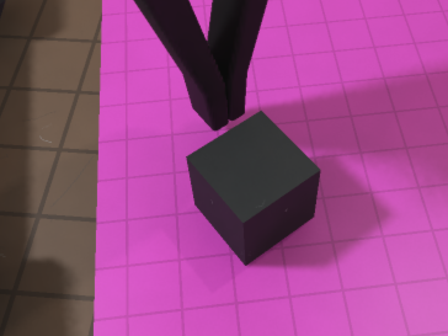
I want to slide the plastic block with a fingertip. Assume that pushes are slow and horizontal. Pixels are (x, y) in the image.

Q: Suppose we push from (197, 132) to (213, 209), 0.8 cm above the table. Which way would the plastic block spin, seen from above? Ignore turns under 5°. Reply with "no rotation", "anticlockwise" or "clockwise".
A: anticlockwise
